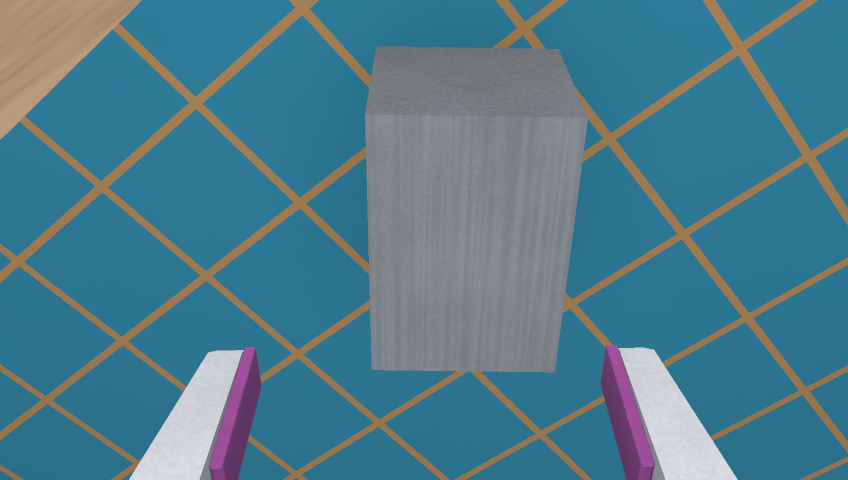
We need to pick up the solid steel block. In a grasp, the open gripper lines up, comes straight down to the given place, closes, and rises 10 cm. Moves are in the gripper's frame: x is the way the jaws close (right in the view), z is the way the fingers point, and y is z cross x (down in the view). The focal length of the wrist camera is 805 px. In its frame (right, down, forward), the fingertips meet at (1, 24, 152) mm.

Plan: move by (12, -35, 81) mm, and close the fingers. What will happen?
It slips out of the fingers as they lift.
